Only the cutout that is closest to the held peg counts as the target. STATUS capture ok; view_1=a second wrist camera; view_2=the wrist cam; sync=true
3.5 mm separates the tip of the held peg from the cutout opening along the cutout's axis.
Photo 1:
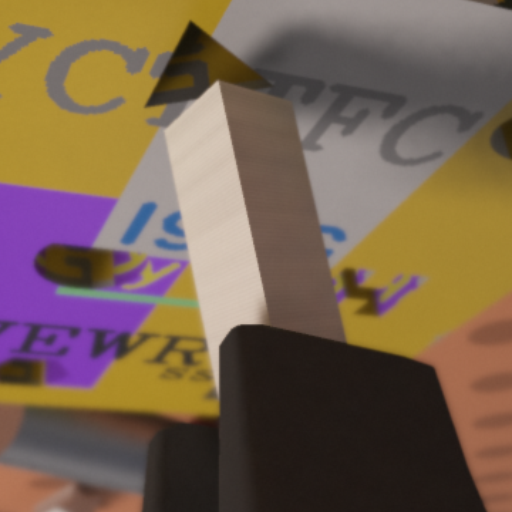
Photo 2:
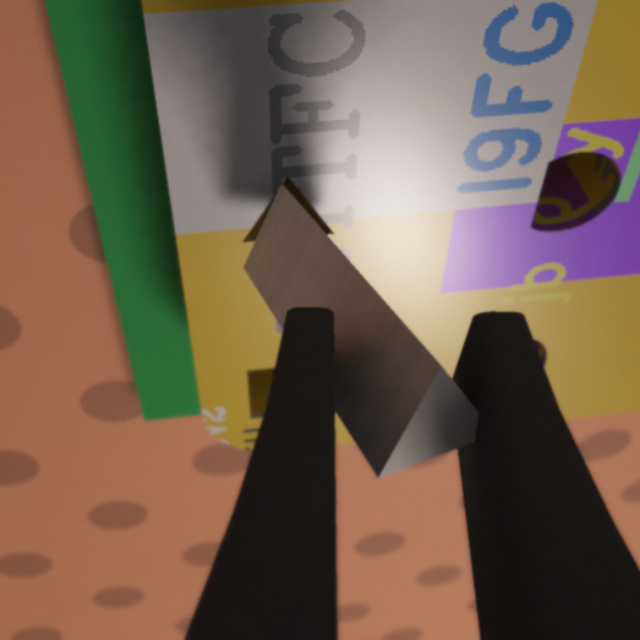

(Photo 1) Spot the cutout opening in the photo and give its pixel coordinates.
(202, 73)
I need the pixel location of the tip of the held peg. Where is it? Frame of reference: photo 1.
(224, 105)
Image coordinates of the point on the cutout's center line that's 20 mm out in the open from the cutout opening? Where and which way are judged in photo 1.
(225, 294)
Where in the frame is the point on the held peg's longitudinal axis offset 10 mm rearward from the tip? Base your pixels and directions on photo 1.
(250, 226)
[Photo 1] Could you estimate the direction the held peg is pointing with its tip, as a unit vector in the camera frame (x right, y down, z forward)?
[-0.19, -0.96, 0.19]
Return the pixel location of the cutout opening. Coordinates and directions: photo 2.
(288, 218)
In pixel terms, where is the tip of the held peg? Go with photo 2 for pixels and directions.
(285, 232)
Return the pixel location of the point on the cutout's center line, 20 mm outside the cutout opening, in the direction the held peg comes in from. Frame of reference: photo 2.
(312, 357)
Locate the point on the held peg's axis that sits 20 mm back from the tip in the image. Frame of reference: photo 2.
(364, 332)
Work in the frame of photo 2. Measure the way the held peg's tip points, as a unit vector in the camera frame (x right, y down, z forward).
[-0.37, -0.43, 0.83]
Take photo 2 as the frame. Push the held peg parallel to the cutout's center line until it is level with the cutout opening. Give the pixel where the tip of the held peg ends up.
(282, 211)
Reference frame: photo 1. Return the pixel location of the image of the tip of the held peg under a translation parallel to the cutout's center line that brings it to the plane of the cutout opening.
(220, 70)
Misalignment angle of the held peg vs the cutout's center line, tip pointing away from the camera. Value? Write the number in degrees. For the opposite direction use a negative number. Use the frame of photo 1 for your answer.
-20
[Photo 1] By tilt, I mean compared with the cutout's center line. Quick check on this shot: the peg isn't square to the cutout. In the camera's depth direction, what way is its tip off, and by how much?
Toward the camera, 20°
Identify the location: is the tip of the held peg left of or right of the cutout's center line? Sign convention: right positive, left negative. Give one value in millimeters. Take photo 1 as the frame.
1.5
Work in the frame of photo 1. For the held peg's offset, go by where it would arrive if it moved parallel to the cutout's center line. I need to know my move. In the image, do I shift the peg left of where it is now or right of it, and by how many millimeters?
Left of it, 1.5 mm
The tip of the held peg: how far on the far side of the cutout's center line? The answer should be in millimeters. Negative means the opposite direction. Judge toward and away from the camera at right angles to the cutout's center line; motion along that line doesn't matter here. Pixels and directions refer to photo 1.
-0.1
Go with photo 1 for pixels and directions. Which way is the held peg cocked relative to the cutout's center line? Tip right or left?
Left
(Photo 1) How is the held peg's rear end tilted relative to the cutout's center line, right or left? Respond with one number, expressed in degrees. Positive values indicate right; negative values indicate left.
6
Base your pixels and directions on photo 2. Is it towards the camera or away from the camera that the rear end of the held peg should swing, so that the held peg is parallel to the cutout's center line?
Away
